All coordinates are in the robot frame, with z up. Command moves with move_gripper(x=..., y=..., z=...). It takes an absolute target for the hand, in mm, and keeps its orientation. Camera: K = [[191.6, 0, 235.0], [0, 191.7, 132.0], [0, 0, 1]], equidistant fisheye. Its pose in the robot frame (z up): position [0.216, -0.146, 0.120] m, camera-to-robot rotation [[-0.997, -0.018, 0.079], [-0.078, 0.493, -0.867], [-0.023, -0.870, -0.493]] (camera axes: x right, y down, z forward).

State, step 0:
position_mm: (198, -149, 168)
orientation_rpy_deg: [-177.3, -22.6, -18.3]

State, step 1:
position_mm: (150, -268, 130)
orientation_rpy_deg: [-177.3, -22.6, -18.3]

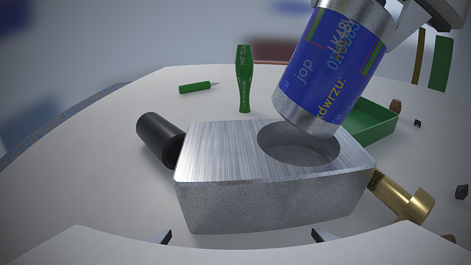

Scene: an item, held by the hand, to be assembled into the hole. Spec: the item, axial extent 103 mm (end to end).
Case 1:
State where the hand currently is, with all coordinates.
(150, -268, 130)

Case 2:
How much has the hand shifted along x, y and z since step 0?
(-48, -119, -38)

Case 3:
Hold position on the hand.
move_gripper(x=150, y=-268, z=130)
